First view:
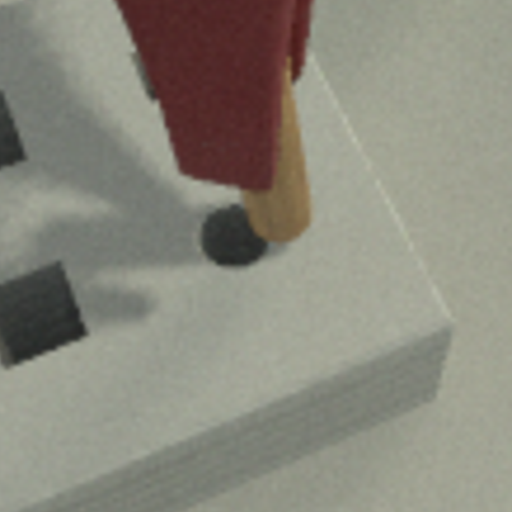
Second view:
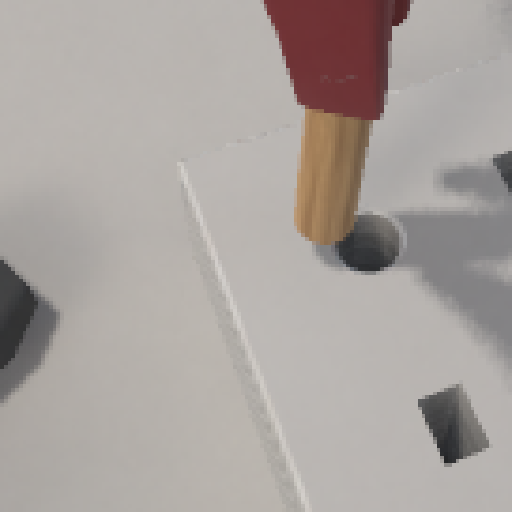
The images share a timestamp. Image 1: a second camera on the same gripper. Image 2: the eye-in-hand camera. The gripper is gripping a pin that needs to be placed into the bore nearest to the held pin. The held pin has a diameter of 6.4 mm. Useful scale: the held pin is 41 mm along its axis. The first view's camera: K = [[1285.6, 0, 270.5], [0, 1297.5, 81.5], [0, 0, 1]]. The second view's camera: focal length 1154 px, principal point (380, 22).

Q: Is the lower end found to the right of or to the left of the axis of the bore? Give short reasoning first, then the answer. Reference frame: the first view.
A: Lower end at (280, 211), bore at (234, 233)
Gap along the axis ≈ 4.8 mm
Pushed straight in, it lands at (281, 233)
Its miss has a component of 47.4 px to the right
Scale that way ≈ 9.95 px/mm
Offset = 47.4 / 9.95 = 4.8 mm
So: right
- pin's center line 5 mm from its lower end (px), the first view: (276, 192)
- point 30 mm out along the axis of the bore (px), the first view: (216, 71)
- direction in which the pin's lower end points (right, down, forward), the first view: [0.09, 0.44, 0.89]
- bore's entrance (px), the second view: (368, 239)
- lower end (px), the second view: (324, 217)
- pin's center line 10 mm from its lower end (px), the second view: (332, 159)
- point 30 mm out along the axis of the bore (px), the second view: (381, 78)
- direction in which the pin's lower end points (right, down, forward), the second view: [-0.11, 0.69, 0.72]
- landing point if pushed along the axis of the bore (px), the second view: (323, 239)
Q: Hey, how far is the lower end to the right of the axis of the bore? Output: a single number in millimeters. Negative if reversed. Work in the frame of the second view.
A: -4.8
